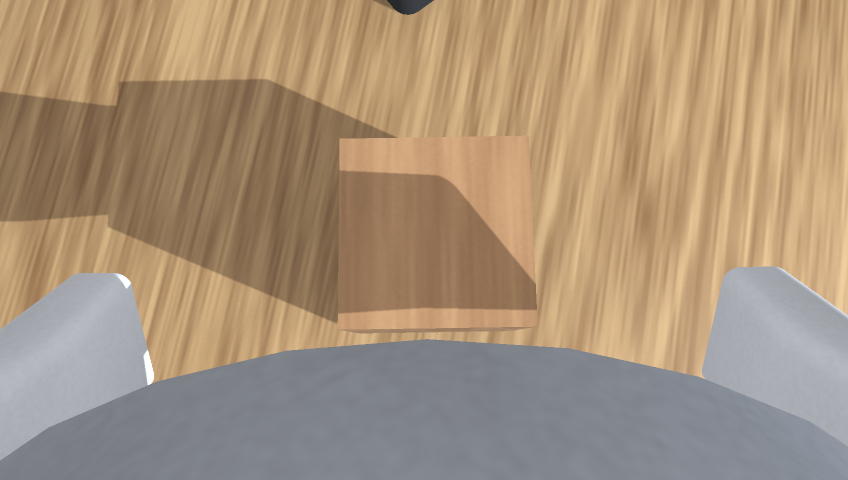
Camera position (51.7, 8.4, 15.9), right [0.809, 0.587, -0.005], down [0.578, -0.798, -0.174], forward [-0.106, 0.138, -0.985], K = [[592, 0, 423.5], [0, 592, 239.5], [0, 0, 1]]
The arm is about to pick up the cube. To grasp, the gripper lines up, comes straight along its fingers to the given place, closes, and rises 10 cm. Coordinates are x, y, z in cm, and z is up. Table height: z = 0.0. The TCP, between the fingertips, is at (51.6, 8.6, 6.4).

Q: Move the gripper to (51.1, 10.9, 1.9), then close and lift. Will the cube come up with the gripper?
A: Yes

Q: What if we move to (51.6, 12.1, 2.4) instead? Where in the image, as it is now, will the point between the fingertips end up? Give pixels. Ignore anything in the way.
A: (514, 210)

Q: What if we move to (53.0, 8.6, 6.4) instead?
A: (498, 381)

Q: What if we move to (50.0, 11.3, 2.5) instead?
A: (439, 199)

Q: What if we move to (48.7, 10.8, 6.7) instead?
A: (361, 112)
